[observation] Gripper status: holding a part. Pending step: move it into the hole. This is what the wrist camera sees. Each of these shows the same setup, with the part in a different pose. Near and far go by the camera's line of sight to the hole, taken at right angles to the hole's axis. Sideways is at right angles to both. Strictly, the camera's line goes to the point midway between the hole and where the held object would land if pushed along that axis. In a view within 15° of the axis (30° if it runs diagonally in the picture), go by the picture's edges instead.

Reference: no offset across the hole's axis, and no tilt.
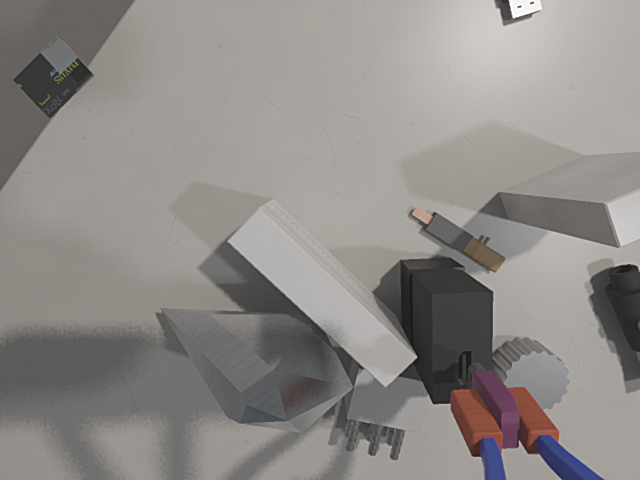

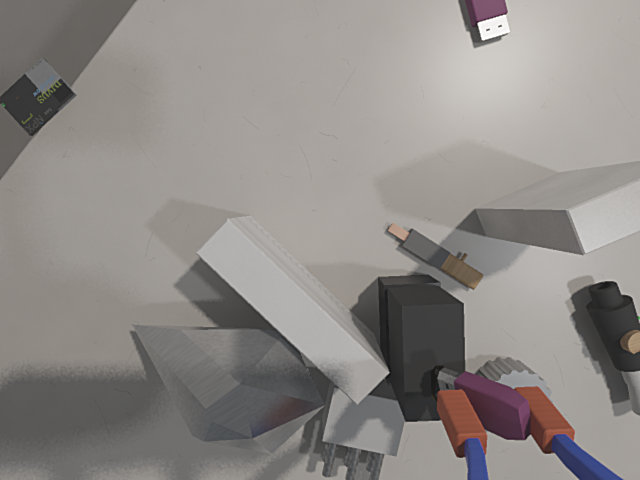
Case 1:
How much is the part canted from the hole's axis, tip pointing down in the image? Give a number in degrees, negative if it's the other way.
1.1
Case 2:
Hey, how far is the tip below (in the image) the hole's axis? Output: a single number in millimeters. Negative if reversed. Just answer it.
-1.9
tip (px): (443, 386)
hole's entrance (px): (437, 383)

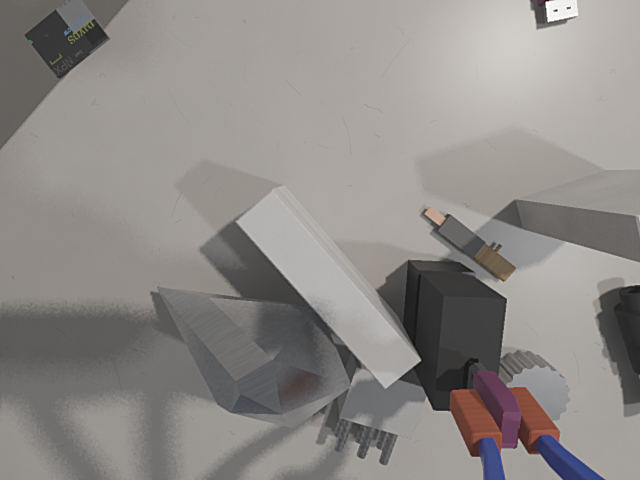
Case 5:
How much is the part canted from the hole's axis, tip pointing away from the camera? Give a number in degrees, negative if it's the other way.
0.0
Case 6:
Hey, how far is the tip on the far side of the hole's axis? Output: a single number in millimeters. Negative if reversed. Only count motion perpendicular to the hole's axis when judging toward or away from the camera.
0.2
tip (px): (473, 379)
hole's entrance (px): (470, 376)

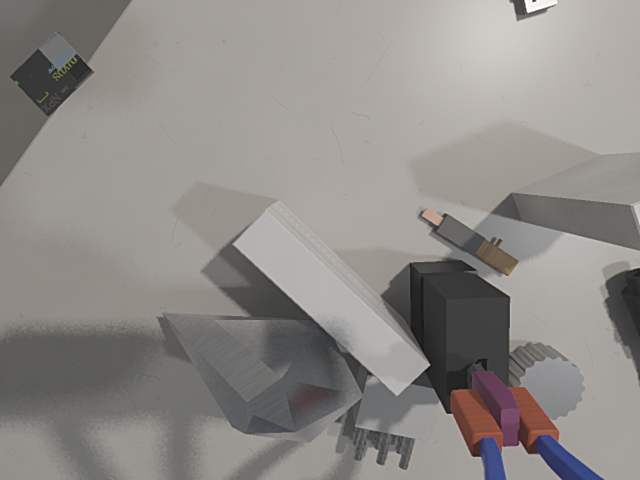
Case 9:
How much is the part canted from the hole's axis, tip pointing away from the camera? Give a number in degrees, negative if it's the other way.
2.3
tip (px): (473, 381)
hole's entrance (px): (480, 376)

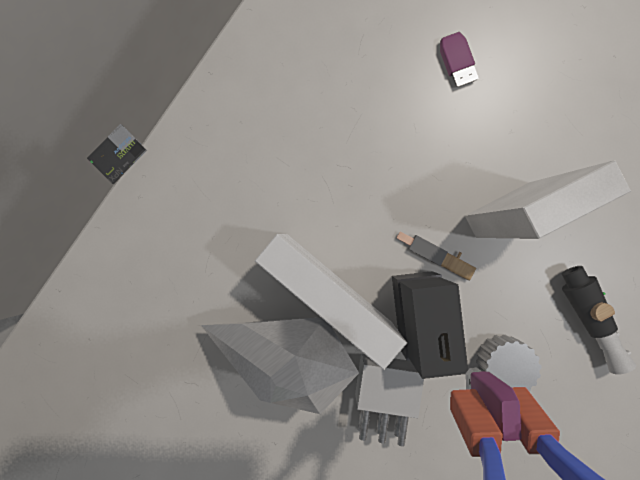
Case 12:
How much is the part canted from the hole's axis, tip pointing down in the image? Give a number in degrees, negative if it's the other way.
1.4
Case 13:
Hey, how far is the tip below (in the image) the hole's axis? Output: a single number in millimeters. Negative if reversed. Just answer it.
-0.3
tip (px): (471, 386)
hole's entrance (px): (444, 347)

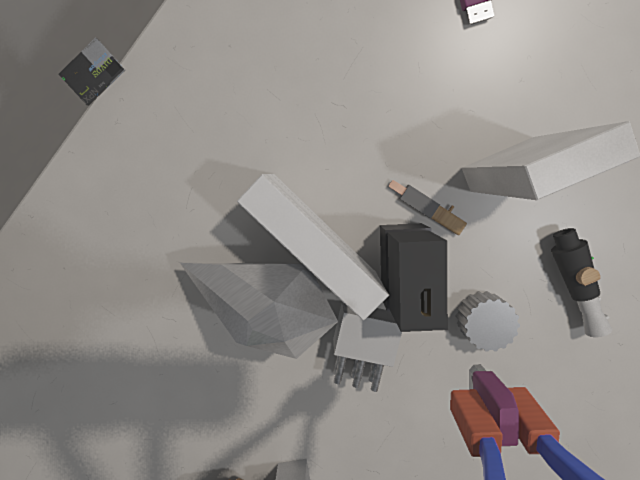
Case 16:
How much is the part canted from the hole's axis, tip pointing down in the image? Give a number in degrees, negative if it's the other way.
3.1
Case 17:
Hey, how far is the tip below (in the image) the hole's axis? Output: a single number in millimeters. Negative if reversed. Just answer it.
13.7
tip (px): (474, 381)
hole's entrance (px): (425, 302)

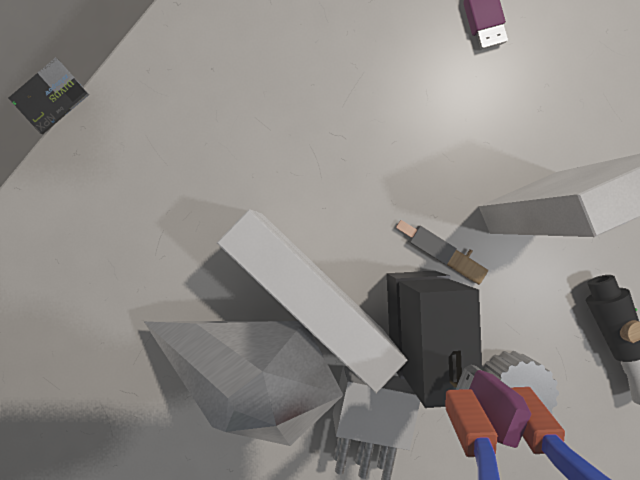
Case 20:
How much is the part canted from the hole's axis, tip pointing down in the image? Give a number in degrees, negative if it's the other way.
-5.7
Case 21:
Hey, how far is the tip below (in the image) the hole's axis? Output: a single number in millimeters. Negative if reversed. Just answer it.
1.7
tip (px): (464, 381)
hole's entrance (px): (455, 369)

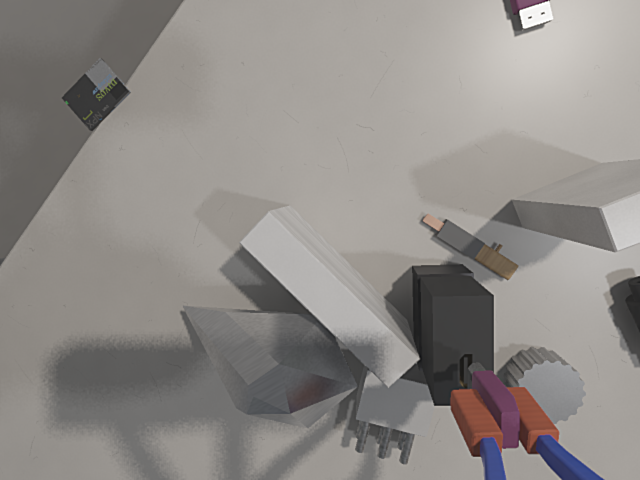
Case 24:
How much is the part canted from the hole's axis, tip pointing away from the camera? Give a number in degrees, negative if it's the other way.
-4.3
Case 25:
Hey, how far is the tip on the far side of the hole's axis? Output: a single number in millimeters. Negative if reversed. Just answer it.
-1.6
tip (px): (473, 379)
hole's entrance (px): (466, 371)
